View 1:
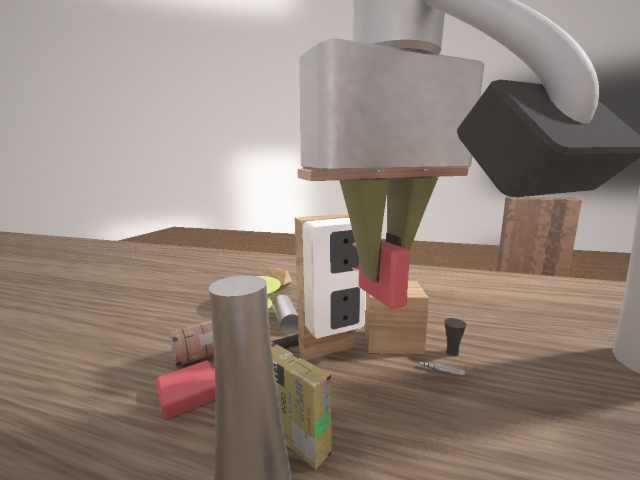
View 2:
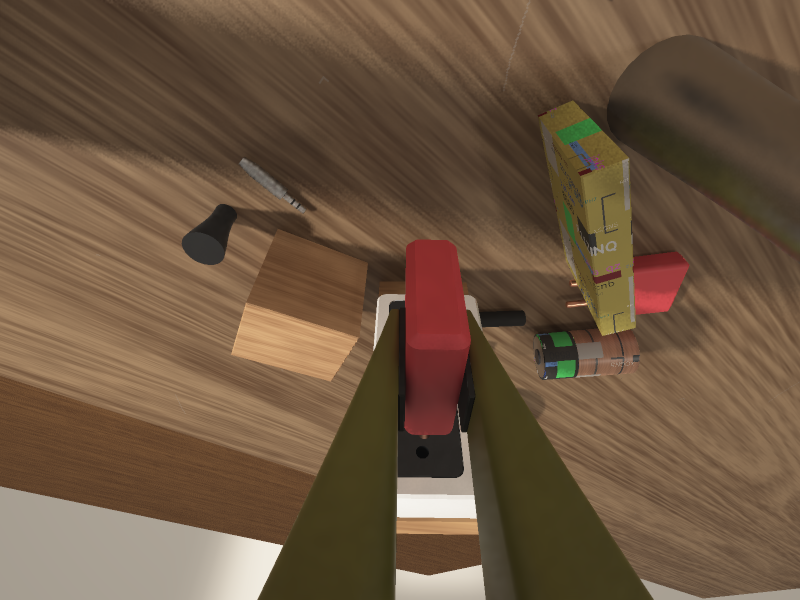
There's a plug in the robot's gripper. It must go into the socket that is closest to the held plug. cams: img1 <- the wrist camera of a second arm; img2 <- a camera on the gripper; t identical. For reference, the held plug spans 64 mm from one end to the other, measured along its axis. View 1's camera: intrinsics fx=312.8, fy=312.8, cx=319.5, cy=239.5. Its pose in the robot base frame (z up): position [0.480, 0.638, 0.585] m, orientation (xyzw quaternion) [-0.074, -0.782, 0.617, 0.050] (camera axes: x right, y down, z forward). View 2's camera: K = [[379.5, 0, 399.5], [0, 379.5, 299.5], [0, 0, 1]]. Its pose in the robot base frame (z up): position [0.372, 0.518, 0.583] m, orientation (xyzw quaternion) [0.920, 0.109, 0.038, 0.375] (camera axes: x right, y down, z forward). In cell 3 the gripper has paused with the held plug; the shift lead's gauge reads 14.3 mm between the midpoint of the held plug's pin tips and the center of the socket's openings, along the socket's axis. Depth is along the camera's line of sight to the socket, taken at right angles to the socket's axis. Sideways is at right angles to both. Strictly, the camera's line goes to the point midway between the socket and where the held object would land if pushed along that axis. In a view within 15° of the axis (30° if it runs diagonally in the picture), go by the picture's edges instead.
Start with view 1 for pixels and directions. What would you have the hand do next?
It's lined up and straight, so guide it straight in.
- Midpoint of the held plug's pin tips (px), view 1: [353, 256]
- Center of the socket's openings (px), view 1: [345, 251]
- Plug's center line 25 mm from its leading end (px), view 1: [369, 264]
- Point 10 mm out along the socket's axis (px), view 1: [351, 254]
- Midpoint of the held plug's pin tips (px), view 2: [423, 409]
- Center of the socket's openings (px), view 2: [421, 428]
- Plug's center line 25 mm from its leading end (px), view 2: [426, 370]
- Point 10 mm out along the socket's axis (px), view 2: [422, 415]
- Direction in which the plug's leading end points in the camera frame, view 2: [0.00, 0.72, 0.70]
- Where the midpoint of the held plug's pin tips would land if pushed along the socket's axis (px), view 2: [421, 427]
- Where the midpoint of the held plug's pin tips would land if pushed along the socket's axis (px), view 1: [345, 251]
